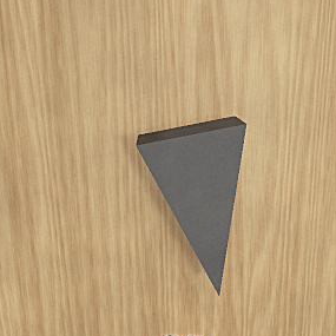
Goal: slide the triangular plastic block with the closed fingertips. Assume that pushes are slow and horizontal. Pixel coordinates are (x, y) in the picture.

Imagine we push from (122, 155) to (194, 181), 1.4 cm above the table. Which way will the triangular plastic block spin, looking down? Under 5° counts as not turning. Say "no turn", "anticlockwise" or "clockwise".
clockwise
